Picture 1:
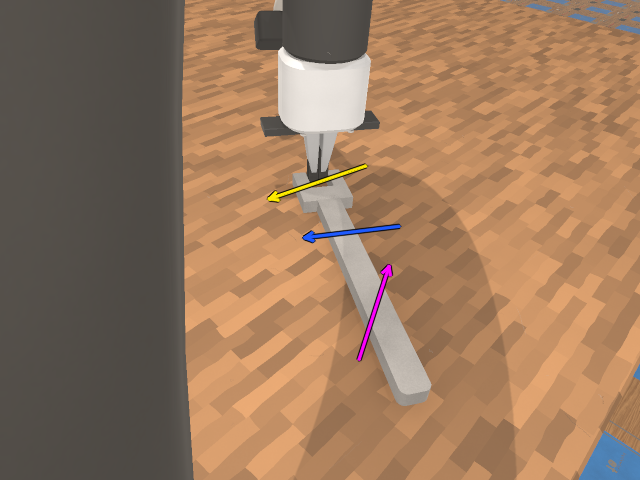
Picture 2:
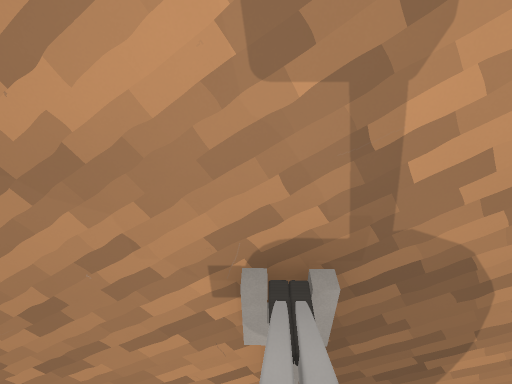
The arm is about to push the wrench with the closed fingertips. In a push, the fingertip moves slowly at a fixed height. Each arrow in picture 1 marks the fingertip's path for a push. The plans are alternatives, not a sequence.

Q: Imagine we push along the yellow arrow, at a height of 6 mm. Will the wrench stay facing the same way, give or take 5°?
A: No

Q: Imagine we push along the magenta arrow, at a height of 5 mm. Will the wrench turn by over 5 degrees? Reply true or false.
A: true
